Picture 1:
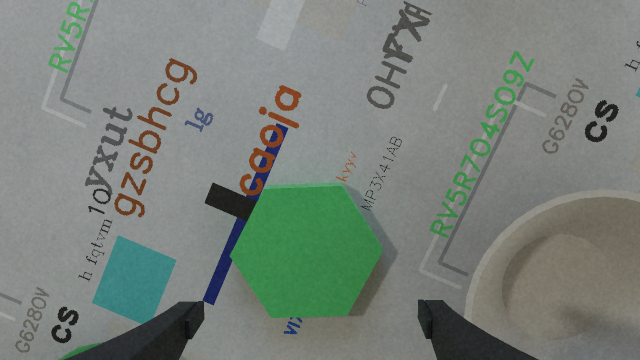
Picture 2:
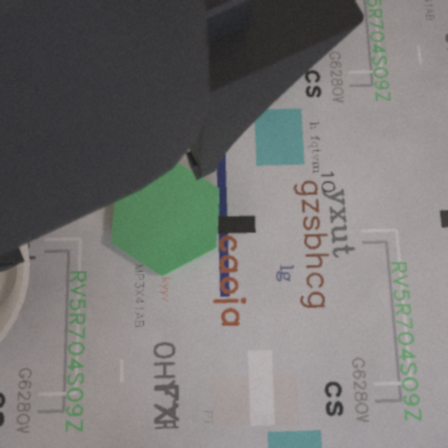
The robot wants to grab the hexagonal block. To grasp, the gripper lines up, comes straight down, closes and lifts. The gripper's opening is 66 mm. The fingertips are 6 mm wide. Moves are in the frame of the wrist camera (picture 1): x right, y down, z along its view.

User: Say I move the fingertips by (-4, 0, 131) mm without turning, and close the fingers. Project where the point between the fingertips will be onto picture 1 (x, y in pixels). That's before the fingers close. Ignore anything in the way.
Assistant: (307, 251)

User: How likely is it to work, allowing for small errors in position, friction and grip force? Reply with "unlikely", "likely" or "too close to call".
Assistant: unlikely
